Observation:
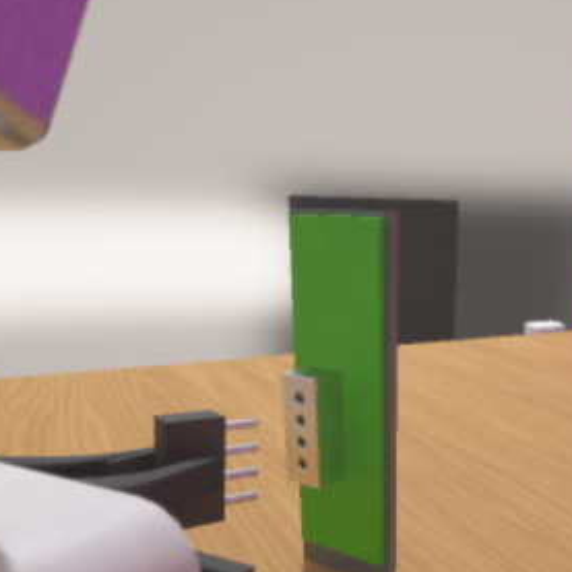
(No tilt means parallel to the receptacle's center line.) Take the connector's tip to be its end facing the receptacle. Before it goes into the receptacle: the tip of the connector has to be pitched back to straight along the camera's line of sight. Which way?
Away from the lens
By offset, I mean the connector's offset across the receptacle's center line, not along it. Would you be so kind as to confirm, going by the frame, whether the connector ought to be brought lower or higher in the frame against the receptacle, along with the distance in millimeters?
Higher, 3.7 mm
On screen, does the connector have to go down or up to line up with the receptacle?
Up
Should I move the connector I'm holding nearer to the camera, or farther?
I should move it farther.
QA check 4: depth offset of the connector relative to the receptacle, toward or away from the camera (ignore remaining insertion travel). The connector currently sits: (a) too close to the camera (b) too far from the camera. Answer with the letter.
a
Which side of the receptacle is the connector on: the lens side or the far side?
the lens side
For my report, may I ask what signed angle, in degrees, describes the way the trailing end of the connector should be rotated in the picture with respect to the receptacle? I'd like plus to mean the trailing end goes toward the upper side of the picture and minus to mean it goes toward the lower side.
-10°
